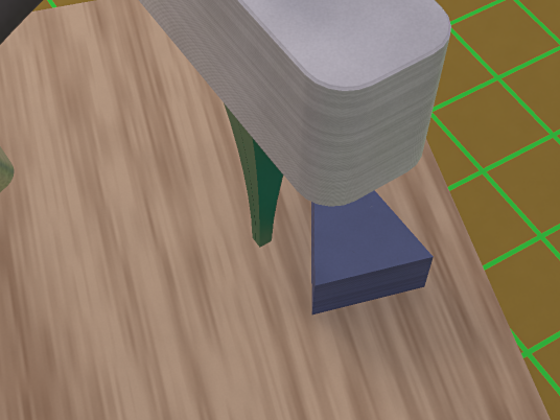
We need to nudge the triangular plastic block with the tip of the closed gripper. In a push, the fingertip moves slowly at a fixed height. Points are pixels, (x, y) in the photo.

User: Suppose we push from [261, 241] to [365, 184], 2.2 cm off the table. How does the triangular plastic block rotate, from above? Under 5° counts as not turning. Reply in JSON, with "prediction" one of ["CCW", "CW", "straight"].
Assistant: {"prediction": "CW"}

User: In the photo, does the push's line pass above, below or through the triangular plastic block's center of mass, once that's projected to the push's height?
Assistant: Above it

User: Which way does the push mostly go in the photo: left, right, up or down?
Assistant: right
